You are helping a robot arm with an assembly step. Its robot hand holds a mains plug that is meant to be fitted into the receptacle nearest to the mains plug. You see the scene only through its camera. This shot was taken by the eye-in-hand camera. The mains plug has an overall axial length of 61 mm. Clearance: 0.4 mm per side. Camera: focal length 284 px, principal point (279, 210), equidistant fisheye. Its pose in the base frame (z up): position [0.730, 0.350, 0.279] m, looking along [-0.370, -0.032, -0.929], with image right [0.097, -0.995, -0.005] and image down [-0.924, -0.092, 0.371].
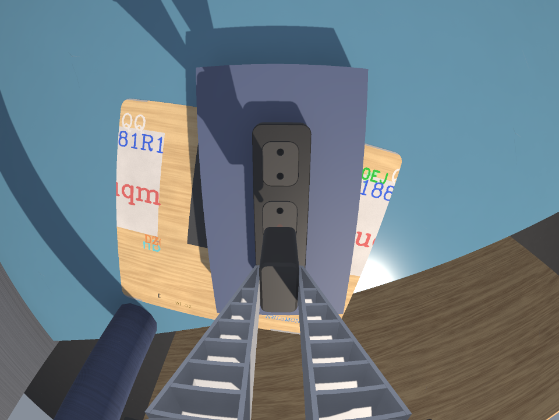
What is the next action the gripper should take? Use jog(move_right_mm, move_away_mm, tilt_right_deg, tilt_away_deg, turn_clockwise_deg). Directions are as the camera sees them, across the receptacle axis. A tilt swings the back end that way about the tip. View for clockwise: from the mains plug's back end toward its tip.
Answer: jog(-0.1, 0.0, 0, 0, 0)

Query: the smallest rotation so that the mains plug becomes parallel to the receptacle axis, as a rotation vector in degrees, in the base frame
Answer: [0, 0, 0]

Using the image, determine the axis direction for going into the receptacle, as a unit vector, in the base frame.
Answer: [0.00, 0.00, -1.00]

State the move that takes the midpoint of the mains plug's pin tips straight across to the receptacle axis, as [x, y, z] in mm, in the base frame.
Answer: [0.0, 0.1, 0.0]
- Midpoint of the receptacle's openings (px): (279, 221)
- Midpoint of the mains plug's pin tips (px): (279, 238)
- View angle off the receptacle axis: 24°
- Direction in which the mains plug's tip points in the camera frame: [0.01, -0.37, 0.93]
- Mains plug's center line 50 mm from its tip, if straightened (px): (279, 278)
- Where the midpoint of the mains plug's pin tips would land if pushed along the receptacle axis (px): (279, 221)
